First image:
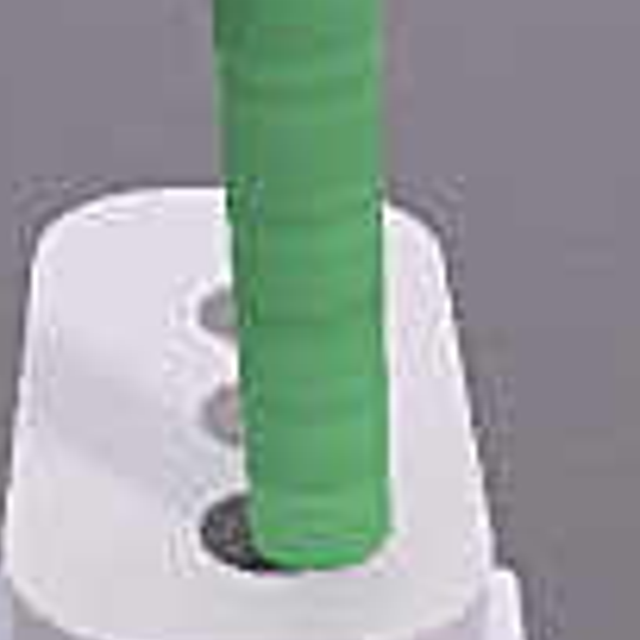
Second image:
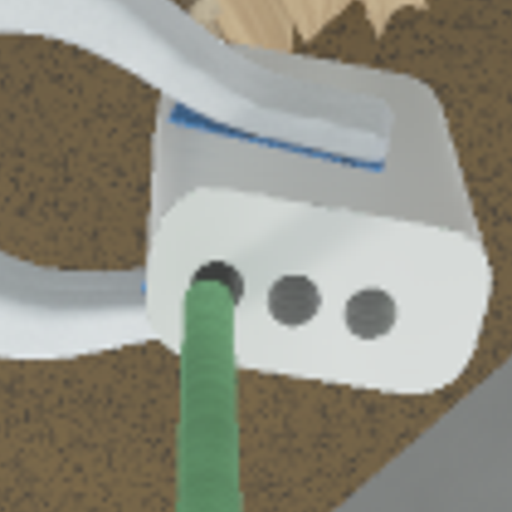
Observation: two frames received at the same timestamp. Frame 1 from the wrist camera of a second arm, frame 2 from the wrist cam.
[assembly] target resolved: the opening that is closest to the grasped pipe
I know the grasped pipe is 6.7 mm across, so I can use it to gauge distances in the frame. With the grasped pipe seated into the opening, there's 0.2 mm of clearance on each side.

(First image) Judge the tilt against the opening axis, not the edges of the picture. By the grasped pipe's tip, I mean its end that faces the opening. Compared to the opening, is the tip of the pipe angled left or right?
Right.

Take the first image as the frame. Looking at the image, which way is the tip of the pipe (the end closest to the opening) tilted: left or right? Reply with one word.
right

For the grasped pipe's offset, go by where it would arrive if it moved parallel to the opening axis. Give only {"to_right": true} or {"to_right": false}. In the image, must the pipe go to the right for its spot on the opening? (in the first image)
{"to_right": false}

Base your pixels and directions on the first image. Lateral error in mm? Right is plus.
2.3 mm

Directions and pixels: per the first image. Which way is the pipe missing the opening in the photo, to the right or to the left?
It's missing it to the right.
